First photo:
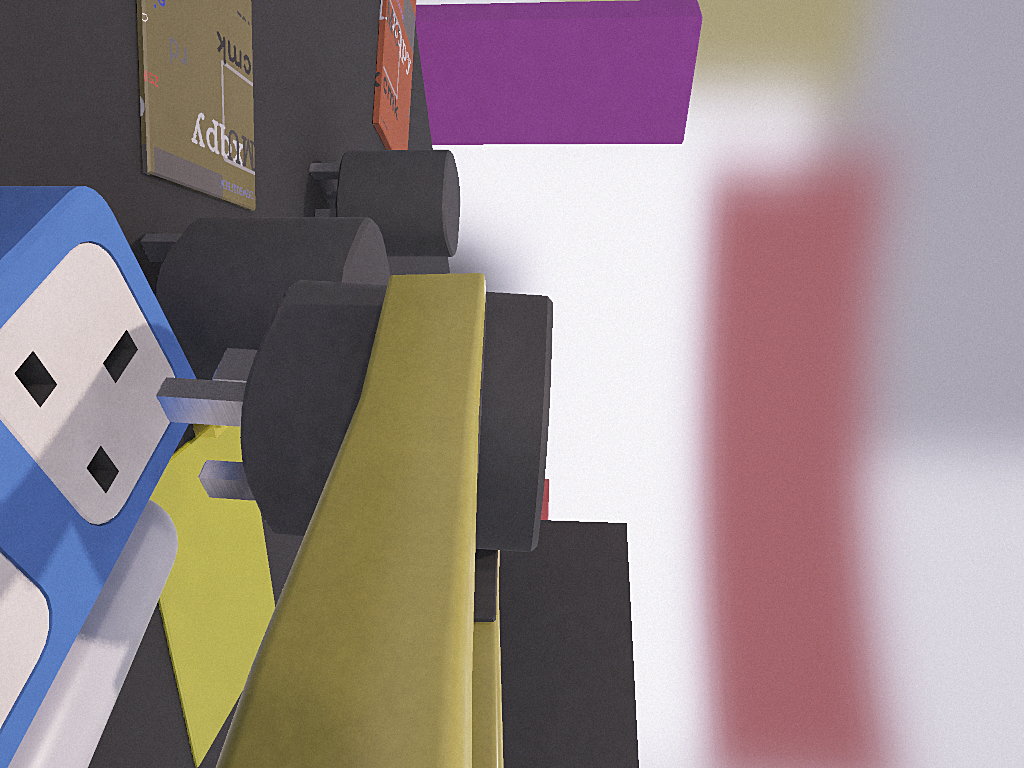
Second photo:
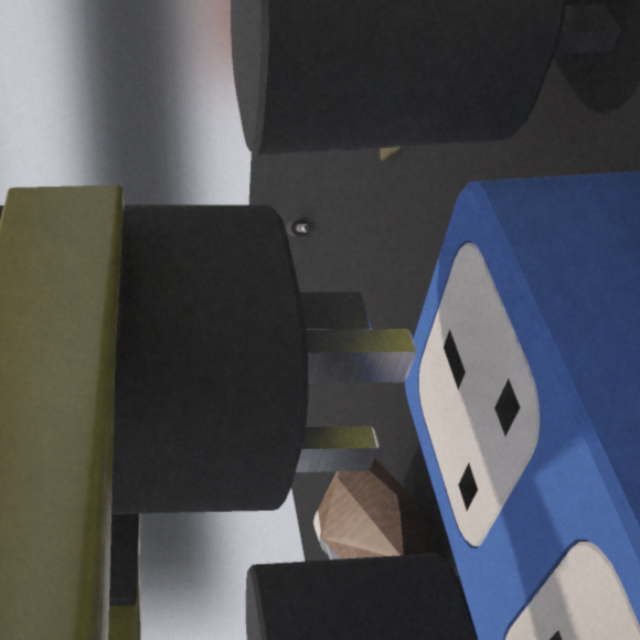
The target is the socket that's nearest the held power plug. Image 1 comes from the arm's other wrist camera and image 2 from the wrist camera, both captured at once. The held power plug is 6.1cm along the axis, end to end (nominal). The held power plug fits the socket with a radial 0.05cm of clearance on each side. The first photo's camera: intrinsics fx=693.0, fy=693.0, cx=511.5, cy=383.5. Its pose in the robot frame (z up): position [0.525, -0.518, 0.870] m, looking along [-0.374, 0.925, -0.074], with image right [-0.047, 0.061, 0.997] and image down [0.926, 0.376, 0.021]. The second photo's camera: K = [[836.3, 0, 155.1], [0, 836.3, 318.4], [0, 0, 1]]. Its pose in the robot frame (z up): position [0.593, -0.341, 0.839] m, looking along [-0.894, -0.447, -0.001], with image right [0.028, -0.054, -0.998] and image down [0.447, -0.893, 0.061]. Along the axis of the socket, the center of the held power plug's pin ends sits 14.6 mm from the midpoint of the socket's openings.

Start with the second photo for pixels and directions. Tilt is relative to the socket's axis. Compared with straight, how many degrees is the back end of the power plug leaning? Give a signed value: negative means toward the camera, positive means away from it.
-3°
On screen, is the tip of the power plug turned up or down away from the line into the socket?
down
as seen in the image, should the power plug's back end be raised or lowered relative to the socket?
it should be lowered.
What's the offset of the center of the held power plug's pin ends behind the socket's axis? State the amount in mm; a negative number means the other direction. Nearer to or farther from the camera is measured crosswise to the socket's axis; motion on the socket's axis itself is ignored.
-3.6
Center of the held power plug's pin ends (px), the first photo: [206, 400]
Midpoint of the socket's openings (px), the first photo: [100, 385]
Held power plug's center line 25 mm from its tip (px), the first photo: [343, 409]
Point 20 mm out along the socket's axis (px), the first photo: [213, 388]
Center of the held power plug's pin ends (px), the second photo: [375, 354]
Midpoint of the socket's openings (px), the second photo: [467, 397]
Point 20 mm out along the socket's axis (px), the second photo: [338, 405]
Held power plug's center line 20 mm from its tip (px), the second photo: [244, 356]
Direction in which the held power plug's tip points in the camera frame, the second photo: [1.00, -0.01, 0.05]
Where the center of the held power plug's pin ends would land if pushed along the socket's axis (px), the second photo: [471, 349]
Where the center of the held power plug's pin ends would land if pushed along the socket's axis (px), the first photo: [129, 398]
